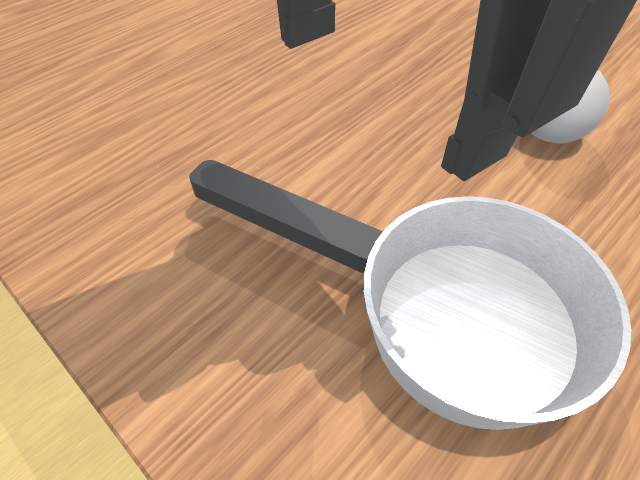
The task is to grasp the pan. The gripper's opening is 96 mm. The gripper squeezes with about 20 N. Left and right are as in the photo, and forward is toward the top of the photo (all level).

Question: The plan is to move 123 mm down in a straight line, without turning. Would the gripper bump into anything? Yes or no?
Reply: Yes
